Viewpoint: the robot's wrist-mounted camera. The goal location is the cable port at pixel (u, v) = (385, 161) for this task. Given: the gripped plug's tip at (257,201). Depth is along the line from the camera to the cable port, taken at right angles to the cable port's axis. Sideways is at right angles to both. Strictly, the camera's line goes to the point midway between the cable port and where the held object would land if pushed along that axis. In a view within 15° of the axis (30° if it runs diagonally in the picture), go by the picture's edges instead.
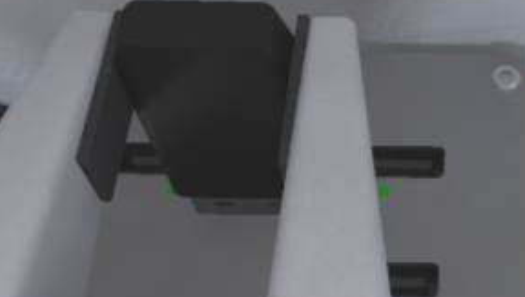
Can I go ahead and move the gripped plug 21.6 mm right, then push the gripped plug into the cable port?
No. Swing the gripped plug's back end 3.8 degrees left and 3.0 degrees to the near side, pivoting on its tip. Then make that move, and guide it straight in.
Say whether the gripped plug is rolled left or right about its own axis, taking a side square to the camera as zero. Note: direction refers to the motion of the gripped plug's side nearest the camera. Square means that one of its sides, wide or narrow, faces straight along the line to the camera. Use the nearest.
Left
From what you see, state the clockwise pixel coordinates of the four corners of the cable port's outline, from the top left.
(330,146), (443,148), (442,176), (327,175)
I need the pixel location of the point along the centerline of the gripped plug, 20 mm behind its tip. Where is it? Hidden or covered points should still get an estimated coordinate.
(234,132)
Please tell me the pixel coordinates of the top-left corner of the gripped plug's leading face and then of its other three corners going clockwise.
(200,187), (318,188), (315,216), (195,215)
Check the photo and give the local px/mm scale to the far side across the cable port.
5.2
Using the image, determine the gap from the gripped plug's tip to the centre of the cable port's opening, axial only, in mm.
2.0 mm
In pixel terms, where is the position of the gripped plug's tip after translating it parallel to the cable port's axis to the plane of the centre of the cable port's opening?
(260,206)
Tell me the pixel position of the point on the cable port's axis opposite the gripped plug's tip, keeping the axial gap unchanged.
(384,155)
